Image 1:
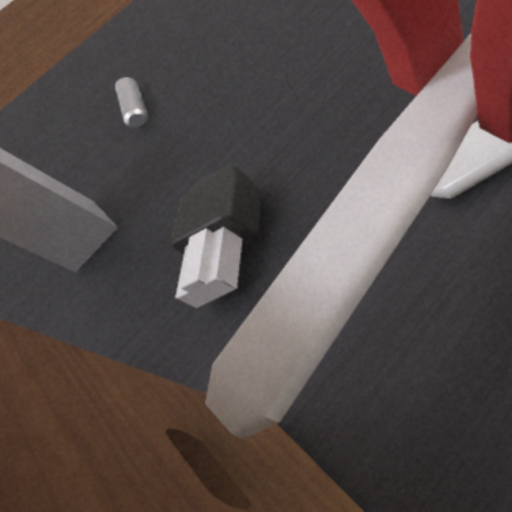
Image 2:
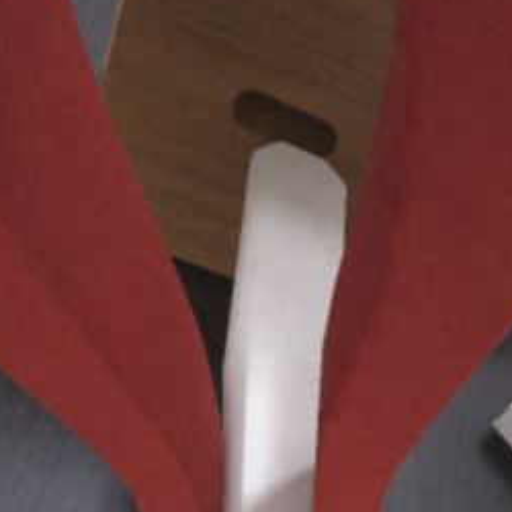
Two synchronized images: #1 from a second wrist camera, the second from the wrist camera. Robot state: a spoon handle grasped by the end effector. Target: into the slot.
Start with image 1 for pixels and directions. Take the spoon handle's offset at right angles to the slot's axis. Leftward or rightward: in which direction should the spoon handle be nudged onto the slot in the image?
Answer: Rightward
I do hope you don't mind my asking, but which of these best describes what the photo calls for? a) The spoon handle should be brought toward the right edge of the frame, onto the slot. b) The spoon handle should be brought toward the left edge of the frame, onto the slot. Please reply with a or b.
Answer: a
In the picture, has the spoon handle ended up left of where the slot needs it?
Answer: Yes
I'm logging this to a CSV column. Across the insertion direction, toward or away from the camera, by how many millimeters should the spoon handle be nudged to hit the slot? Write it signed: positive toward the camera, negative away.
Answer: 3
